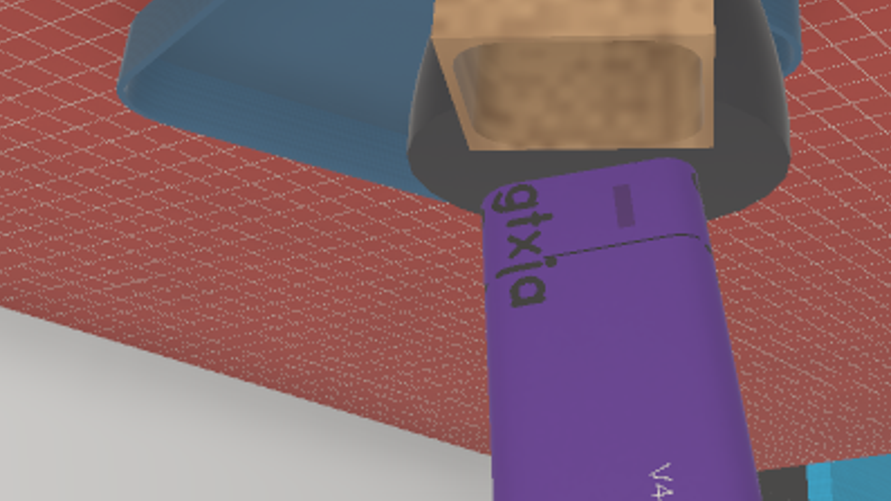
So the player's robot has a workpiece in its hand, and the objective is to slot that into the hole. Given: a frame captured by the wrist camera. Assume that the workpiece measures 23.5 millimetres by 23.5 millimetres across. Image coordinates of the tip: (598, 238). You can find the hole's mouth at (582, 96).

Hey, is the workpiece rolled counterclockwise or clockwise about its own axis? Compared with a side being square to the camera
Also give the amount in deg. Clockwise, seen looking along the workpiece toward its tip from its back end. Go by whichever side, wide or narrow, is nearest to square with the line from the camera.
3° counterclockwise

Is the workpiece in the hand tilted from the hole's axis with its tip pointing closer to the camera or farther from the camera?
farther

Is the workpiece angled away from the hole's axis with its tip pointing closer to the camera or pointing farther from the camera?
farther

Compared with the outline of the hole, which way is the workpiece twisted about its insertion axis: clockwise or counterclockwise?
It's twisted counterclockwise.

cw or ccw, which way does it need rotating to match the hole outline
cw

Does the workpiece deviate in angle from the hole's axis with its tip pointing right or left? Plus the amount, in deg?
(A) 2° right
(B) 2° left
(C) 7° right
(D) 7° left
D

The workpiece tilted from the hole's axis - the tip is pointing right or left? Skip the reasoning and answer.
left
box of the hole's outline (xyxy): [444, 39, 703, 146]
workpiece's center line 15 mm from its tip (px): (613, 356)
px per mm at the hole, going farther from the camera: 3.7
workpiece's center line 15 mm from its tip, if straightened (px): (595, 378)
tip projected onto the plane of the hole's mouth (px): (601, 99)
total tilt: 21°
